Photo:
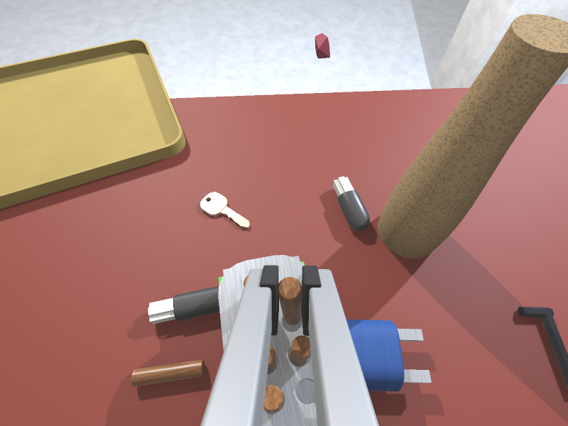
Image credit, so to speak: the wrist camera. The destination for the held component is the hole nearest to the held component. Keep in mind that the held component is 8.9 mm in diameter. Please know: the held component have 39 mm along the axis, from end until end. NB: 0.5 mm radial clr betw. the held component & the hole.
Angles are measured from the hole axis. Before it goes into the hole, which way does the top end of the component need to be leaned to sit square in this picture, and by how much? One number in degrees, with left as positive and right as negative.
-4°
